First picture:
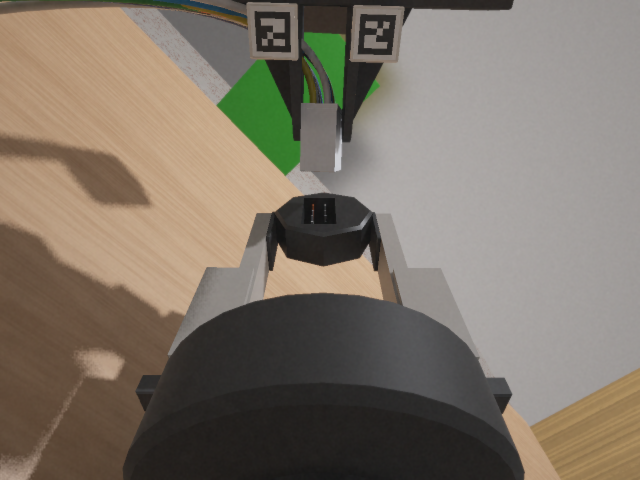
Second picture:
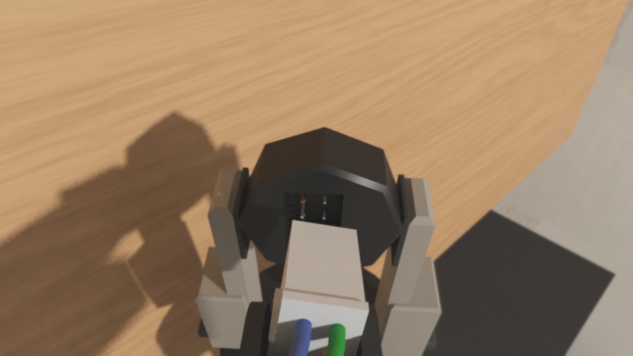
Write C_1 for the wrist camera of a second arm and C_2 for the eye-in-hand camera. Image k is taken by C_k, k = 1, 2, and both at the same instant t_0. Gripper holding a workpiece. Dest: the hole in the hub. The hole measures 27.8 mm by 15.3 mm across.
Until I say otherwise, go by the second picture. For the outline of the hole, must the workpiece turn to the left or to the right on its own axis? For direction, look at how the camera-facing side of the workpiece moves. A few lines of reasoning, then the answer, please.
Across its leading end, its midline runs from (284, 267) to (344, 276)
Matched to the hole, that would run from (284, 270) to (344, 272)
So it's rolled about 8° to the right
Answer: left
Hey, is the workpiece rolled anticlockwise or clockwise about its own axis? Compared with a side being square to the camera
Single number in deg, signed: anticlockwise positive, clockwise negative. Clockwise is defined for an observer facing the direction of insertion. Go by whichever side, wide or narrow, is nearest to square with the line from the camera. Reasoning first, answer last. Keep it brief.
Across its leading end, its midline runs from (284, 267) to (344, 276)
Square to the camera, that would run from (284, 271) to (345, 272)
So it's rolled about 8° clockwise
Answer: -8
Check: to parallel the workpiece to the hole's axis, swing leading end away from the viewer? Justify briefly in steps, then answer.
If it were straight, the workpiece would be seen about 55° from end-on
It's seen about 38° from end-on
Its rear end leans 55 - 38 = 17° toward the viewer, so its leading end points away from the viewer
Answer: no
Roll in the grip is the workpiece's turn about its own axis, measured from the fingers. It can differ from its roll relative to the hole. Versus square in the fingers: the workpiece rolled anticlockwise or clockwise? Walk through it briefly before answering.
Across its leading end, its midline runs from (284, 267) to (344, 276)
Square in the fingers, that would run from (284, 270) to (344, 272)
So it's rolled about 8° clockwise
Answer: clockwise
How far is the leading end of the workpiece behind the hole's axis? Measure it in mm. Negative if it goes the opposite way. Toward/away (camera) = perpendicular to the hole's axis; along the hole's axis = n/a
-4.8
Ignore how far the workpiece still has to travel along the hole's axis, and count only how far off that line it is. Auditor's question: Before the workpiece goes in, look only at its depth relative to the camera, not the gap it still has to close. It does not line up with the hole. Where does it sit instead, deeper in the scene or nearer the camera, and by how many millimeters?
Nearer the camera, 4.8 mm
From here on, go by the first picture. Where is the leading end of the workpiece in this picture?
(321, 170)
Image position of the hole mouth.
(319, 210)
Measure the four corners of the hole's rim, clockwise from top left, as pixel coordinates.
(303, 198), (334, 198), (336, 223), (300, 223)
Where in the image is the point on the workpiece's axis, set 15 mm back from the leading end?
(322, 136)
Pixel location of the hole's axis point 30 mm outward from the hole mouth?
(318, 145)
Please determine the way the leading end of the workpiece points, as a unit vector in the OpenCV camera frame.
[-0.03, 0.97, 0.22]
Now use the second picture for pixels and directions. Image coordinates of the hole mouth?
(312, 229)
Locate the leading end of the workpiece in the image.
(314, 271)
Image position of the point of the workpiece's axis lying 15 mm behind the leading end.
(313, 317)
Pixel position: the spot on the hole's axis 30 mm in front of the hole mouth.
(305, 331)
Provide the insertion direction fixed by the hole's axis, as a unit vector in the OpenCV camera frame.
[0.05, -0.68, 0.73]
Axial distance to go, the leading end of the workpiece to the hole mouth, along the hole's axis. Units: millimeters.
17.3 mm
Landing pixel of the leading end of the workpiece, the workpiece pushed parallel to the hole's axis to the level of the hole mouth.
(317, 217)
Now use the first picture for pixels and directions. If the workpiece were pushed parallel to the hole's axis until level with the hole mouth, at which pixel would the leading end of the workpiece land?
(321, 205)
